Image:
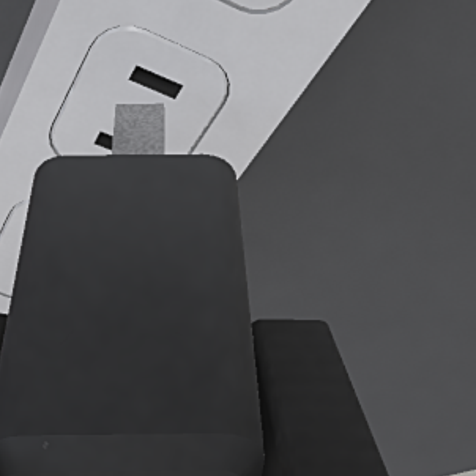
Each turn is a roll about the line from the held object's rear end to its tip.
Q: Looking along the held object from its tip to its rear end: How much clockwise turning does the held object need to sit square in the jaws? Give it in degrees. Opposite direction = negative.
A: -4
